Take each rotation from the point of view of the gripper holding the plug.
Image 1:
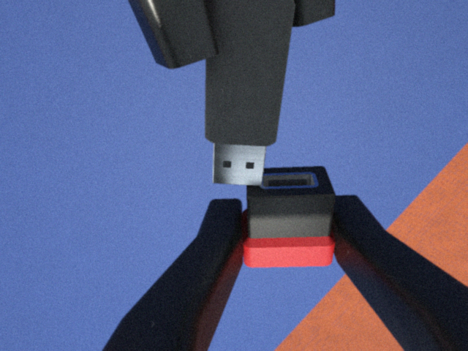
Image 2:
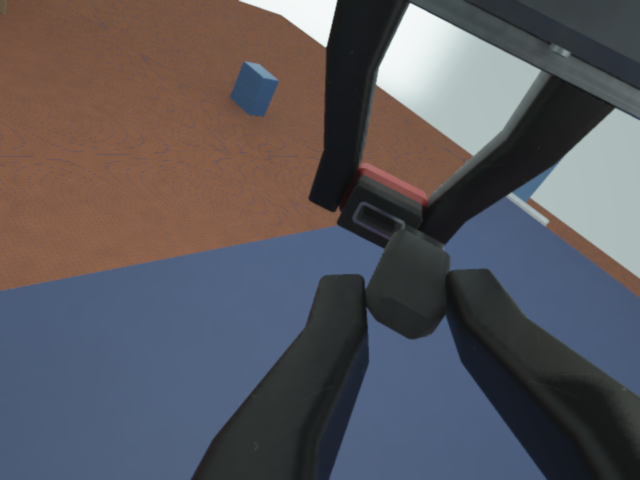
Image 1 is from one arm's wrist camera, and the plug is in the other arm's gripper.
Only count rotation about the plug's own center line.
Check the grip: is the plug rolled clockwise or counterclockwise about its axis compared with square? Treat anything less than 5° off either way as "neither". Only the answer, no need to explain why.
clockwise
